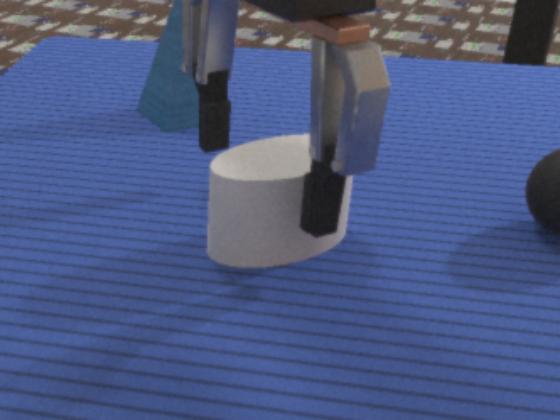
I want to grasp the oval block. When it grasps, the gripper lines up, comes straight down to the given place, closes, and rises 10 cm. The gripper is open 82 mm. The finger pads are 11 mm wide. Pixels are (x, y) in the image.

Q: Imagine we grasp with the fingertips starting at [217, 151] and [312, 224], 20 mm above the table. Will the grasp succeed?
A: Yes.
